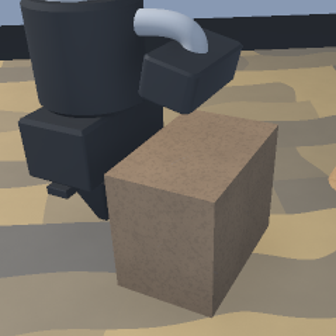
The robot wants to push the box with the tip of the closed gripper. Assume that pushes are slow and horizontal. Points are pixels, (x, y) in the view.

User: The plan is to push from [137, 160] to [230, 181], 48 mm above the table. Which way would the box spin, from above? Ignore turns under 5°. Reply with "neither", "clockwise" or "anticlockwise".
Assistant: clockwise
